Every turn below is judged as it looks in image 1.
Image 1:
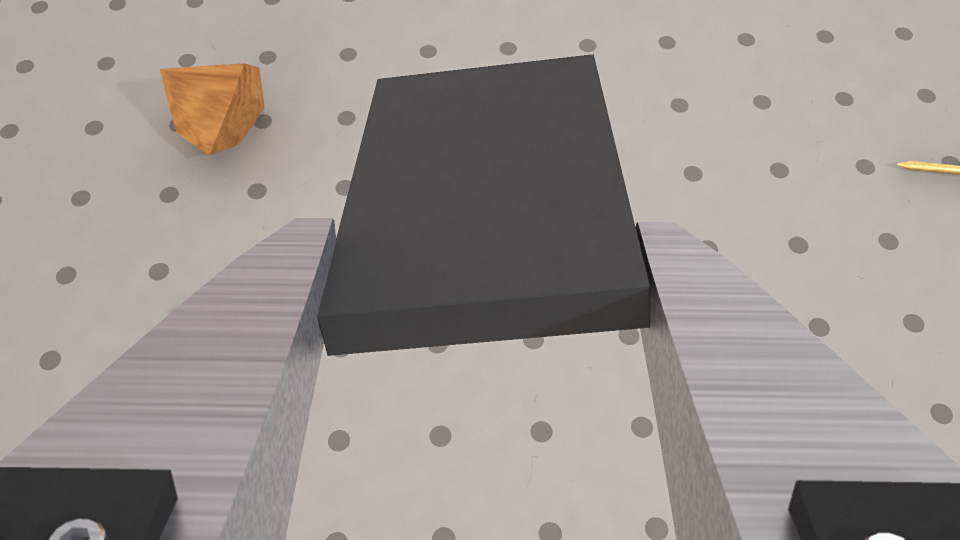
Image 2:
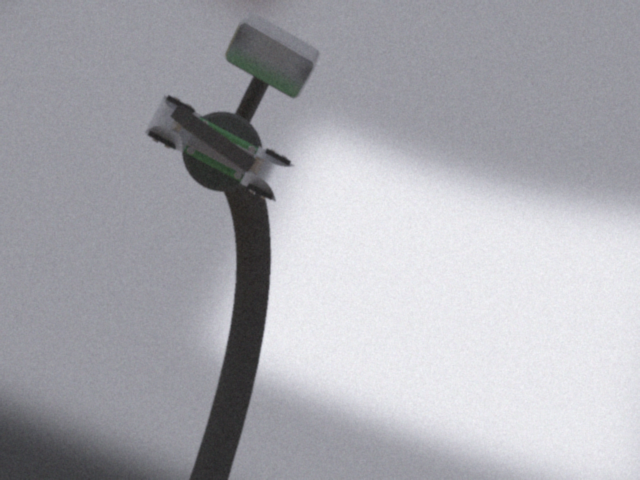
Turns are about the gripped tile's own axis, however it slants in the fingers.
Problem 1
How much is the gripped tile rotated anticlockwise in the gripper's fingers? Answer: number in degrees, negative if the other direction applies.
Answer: 7
